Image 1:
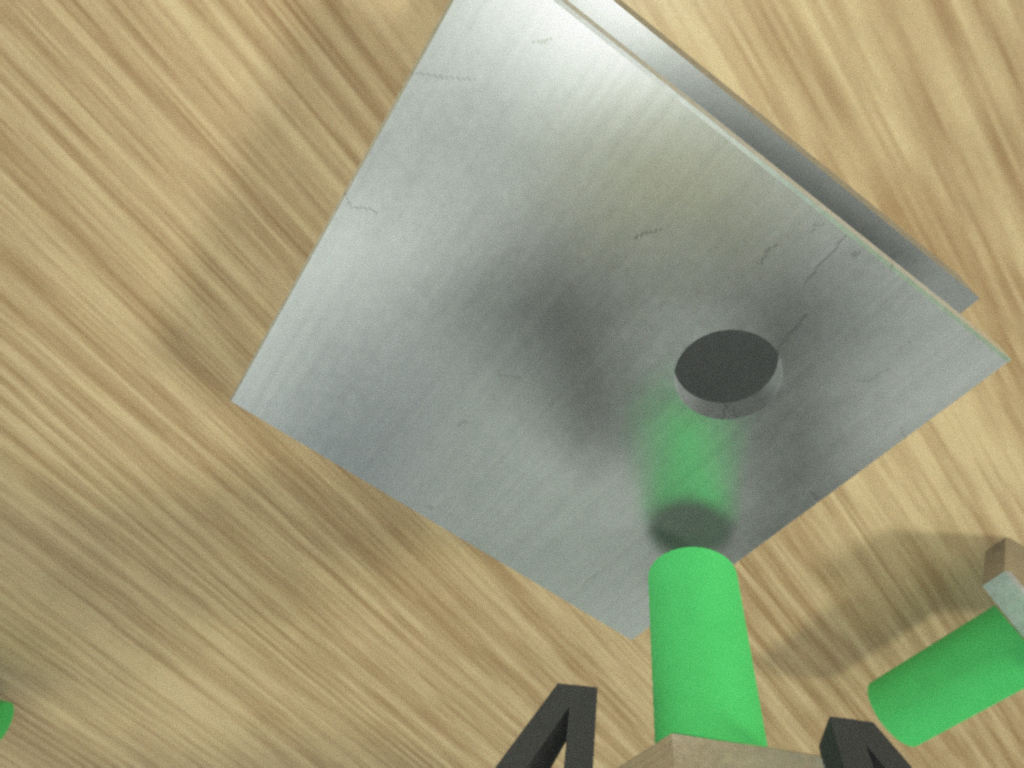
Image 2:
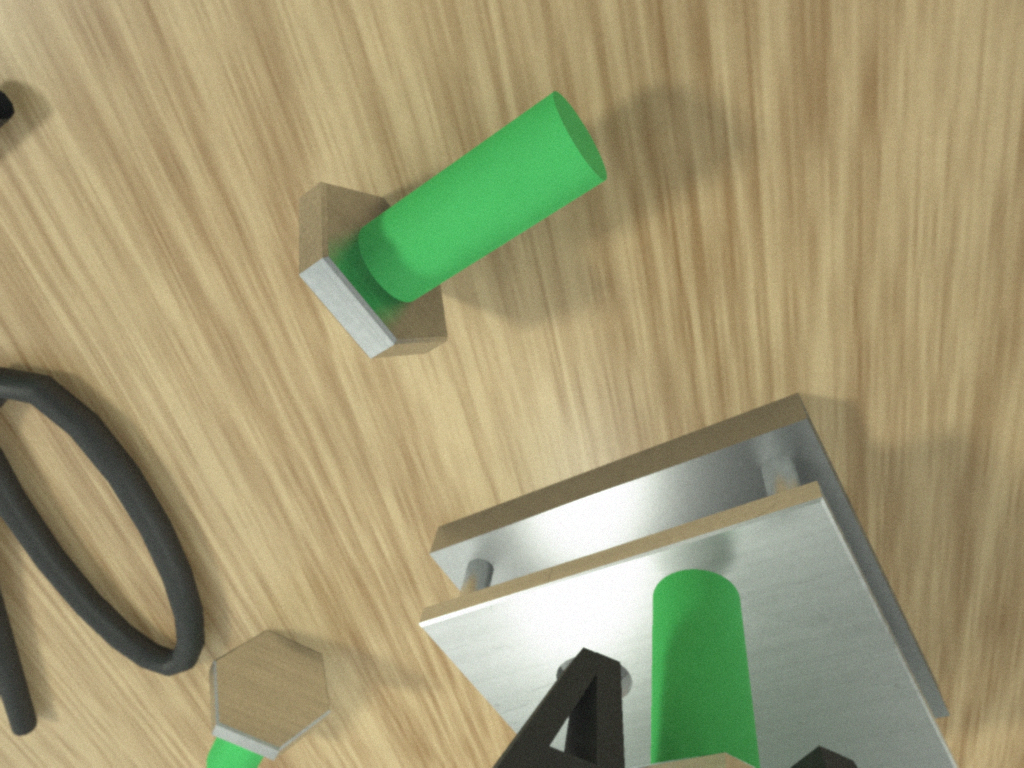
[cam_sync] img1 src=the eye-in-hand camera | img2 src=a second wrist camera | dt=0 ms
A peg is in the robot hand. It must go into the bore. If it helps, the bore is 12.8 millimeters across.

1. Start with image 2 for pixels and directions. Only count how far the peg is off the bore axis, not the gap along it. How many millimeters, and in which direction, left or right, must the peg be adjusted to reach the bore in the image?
15 mm, left
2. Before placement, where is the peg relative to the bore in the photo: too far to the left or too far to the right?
It's too far to the right.
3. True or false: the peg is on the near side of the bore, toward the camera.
True
